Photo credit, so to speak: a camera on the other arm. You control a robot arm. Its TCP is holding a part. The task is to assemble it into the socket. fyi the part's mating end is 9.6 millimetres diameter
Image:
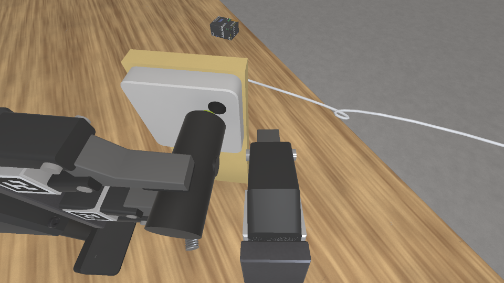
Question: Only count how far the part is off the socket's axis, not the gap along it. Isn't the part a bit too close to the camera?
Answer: No
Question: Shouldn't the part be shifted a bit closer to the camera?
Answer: Yes
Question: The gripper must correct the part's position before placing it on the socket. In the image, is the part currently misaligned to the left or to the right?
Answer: To the left
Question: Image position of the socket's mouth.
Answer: (217, 108)
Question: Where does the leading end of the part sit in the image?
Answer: (207, 115)
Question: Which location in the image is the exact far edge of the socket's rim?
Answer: (215, 113)
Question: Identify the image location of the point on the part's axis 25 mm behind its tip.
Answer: (196, 156)
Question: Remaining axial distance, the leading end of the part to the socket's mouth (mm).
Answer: 6.0 mm
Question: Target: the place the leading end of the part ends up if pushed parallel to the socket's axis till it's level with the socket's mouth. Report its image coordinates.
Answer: (210, 107)
